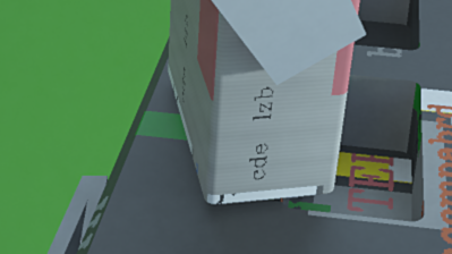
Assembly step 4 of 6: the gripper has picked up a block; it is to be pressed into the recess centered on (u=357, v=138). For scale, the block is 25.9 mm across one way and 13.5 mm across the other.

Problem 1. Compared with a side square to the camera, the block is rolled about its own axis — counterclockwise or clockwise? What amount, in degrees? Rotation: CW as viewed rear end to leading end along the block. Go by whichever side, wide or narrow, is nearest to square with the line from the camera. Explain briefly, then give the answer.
Across its leading end, its midline runs from (188, 132) to (298, 123)
Square to the camera, that would run from (188, 123) to (300, 132)
So it's rolled about 15° counterclockwise
Answer: 15° counterclockwise

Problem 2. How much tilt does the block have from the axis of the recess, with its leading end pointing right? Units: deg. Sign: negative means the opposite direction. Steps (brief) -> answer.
Leading end at (244, 128)
10 mm back along its center line: (250, 51)
If it were straight, that would be at (247, 50)
The difference has a component of 3.3 px right
At about 9.32 px/mm, that's 3.3 / 9.32 = 0.4 mm
Its rear end leans asin(0.4 / 10) = 2° that way, so its leading end points left
Answer: -2

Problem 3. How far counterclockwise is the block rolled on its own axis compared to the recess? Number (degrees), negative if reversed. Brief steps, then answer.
Across its leading end, its midline runs from (188, 132) to (298, 123)
Matched to the recess, that would run from (188, 120) to (300, 135)
So it's rolled about 21° counterclockwise
Answer: 21

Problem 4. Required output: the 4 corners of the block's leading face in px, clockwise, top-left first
(171, 72), (272, 66), (329, 193), (209, 204)

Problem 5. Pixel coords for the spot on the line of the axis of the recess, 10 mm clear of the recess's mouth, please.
(365, 61)

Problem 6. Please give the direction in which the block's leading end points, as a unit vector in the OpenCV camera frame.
[-0.08, 0.87, 0.48]

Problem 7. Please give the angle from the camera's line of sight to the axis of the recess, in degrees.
55

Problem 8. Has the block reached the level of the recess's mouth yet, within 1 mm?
yes

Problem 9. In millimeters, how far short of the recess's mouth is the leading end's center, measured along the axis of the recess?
0.5 mm

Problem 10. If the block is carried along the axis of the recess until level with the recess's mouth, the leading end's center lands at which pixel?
(244, 131)
